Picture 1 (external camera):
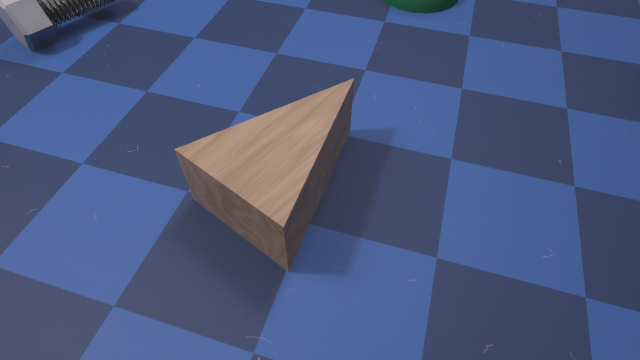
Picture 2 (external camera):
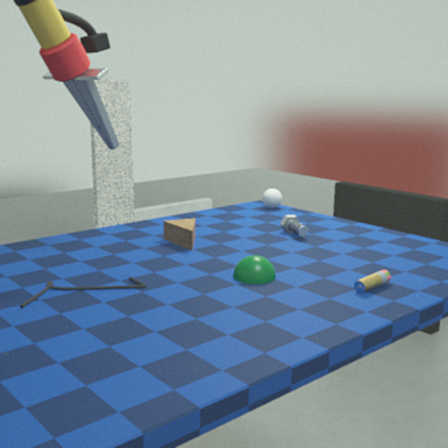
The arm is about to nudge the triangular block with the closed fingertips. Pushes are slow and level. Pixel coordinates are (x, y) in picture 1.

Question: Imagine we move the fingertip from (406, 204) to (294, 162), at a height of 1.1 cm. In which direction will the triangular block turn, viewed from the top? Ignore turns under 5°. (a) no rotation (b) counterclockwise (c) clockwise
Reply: b
